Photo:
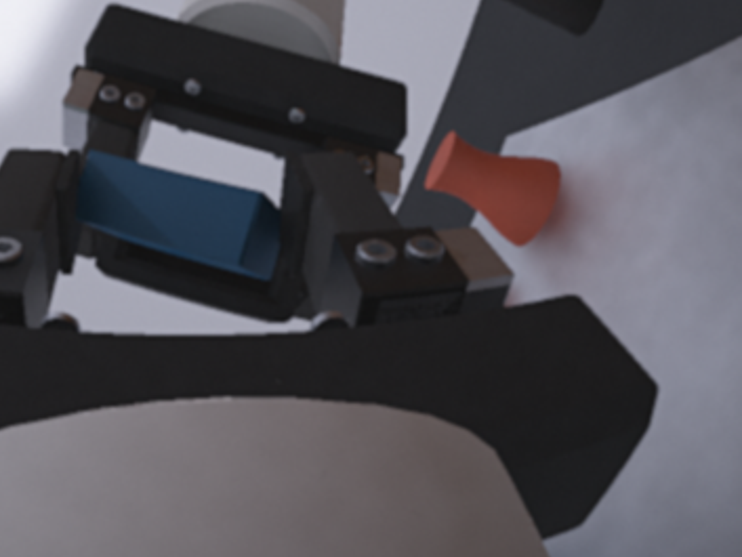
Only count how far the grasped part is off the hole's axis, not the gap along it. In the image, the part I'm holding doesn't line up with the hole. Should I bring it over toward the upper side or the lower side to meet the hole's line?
lower
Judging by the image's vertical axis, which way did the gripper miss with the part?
Up
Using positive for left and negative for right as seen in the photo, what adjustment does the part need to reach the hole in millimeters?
-2 mm
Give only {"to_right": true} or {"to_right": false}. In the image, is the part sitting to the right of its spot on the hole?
{"to_right": false}
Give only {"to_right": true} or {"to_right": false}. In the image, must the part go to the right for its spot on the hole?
{"to_right": true}
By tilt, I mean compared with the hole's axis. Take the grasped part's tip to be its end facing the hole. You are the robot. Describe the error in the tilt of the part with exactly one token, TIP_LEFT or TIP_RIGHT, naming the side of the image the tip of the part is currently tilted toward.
TIP_RIGHT
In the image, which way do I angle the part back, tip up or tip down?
Tip up
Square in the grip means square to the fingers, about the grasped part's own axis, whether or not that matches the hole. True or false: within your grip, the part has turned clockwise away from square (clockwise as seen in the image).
True
